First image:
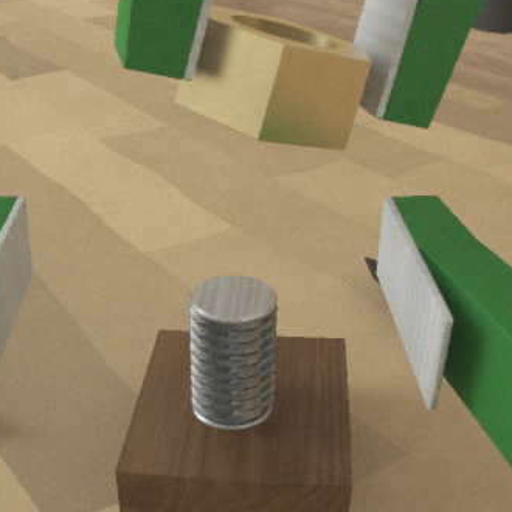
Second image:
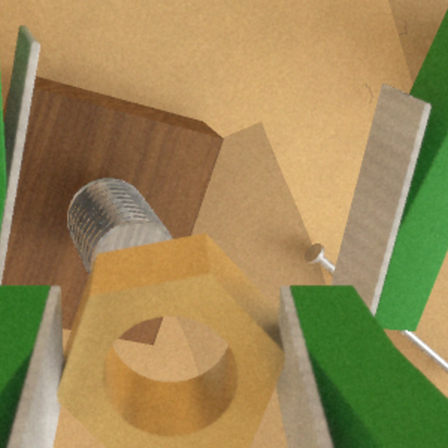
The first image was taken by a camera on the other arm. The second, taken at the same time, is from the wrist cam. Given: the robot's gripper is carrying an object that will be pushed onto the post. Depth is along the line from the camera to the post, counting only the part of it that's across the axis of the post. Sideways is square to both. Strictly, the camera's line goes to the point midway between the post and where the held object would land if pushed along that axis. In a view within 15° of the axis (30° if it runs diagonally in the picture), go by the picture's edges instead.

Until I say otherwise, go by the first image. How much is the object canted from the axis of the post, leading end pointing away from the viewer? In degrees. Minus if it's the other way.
-4
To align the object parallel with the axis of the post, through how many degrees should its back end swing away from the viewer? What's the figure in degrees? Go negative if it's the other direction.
-4
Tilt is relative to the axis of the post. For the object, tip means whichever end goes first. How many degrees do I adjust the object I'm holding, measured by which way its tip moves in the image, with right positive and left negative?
14°
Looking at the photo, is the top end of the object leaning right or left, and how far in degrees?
Right, 14°
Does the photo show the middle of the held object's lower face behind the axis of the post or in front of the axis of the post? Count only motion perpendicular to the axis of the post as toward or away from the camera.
In front
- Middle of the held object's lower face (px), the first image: (261, 116)
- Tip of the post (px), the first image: (233, 295)
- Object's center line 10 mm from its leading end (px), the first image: (278, 53)
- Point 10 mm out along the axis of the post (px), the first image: (233, 245)
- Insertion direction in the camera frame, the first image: [0.01, 0.95, 0.32]
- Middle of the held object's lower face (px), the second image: (170, 327)
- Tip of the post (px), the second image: (135, 263)
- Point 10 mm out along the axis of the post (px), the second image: (149, 287)
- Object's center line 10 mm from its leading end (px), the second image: (170, 363)
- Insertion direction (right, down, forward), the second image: [-0.26, -0.30, 0.92]
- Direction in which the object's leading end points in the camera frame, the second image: [0.00, -0.32, 0.95]
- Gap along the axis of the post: 3.45 cm
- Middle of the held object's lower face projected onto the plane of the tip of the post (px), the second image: (117, 238)
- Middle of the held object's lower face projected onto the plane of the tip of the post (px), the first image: (257, 308)
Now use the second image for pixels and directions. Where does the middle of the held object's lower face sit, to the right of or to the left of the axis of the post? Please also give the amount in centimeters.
Left, 0.04 cm
